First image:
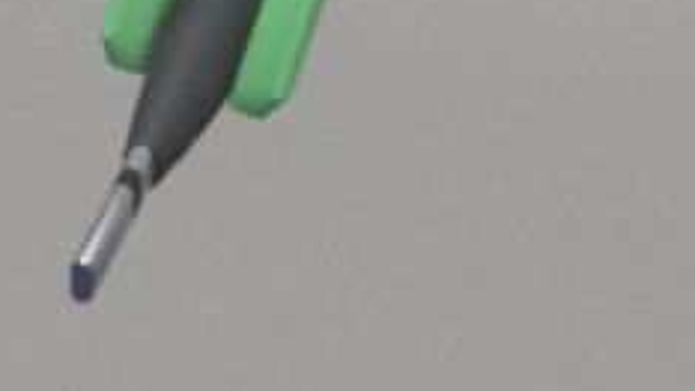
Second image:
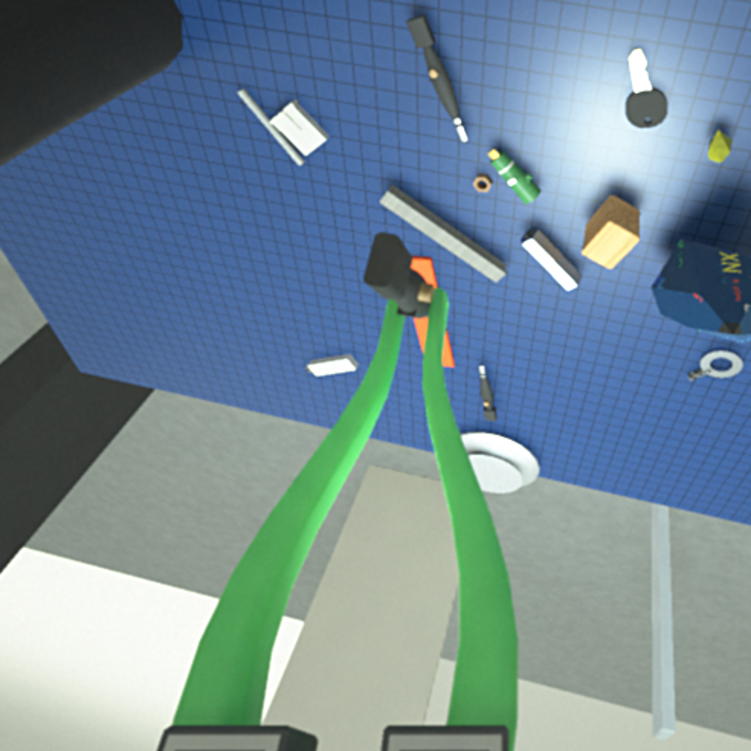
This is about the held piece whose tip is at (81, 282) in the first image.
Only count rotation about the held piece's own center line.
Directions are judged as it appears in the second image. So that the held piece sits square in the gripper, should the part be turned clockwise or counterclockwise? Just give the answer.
counterclockwise
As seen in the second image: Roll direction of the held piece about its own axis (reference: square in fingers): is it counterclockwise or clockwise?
clockwise
